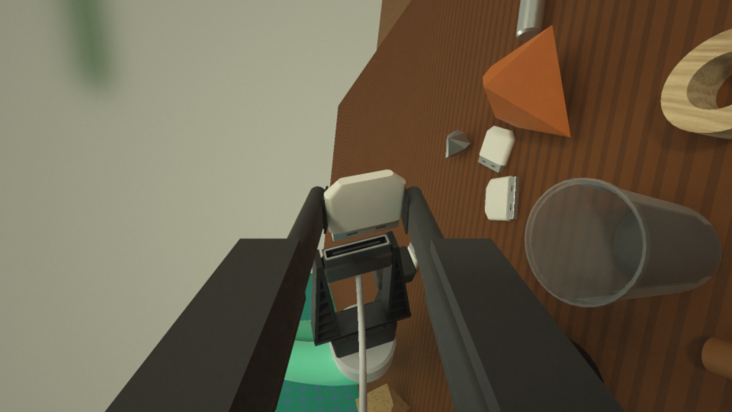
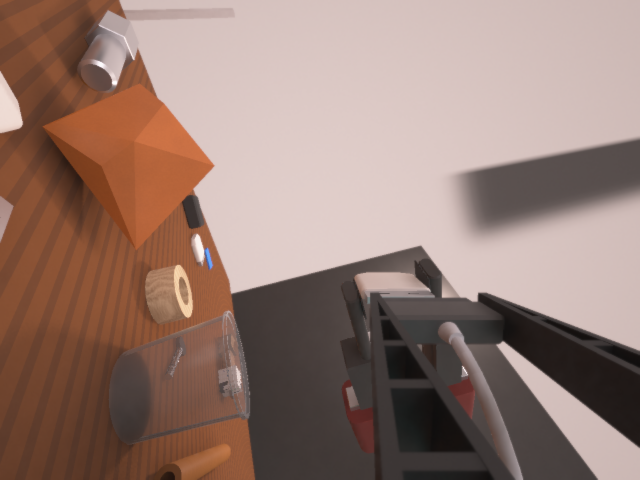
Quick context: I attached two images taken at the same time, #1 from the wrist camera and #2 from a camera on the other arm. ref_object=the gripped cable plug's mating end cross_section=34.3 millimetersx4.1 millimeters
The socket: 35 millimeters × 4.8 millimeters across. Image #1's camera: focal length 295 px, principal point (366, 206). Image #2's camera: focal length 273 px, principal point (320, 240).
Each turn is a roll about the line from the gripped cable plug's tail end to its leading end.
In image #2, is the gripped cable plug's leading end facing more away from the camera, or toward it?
Toward
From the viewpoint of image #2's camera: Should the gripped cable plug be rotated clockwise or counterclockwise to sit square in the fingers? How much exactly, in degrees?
Counterclockwise, 17°
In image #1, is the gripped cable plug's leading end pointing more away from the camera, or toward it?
Away
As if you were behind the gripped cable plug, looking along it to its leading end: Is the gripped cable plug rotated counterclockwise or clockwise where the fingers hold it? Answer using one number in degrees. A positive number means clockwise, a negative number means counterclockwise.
-17
